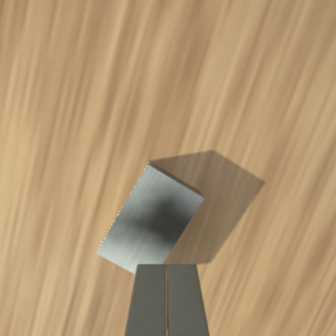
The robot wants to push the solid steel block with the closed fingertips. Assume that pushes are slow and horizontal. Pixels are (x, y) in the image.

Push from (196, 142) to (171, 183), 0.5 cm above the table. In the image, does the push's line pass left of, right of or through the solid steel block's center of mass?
Through it

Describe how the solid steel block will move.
It slides along with almost no turn.
